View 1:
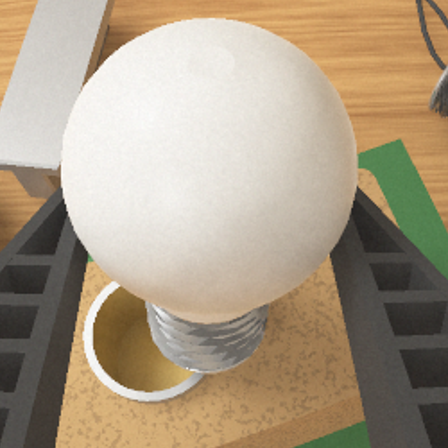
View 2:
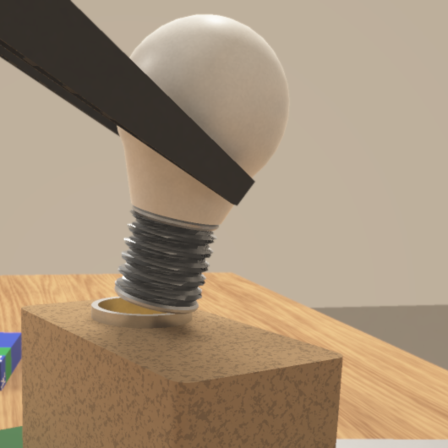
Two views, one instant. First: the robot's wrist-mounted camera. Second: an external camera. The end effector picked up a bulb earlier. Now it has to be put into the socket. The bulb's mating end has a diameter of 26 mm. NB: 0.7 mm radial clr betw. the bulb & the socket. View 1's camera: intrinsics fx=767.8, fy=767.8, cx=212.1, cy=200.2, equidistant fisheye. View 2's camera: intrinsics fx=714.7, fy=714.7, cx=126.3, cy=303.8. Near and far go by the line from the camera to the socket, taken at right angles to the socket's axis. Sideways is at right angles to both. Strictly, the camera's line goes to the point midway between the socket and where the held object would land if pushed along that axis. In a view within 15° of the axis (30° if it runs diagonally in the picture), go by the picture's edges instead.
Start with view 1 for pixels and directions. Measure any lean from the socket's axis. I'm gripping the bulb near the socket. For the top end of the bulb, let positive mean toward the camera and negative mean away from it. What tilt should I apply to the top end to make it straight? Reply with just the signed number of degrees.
6
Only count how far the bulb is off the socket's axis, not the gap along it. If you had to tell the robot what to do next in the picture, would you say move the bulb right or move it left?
I'd say move it left.
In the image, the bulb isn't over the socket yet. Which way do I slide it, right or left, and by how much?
Left, 12.2 mm
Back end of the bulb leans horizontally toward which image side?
Right
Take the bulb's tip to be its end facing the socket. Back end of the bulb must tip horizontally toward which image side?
Left
